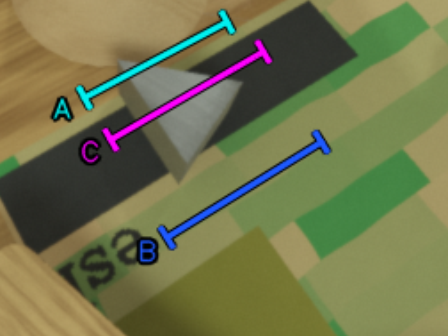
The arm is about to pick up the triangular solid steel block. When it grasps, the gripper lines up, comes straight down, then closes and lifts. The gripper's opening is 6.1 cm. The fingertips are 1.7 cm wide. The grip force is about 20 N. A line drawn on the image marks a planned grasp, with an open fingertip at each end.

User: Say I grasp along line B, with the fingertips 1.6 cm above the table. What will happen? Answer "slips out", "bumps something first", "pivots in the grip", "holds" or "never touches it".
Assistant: never touches it
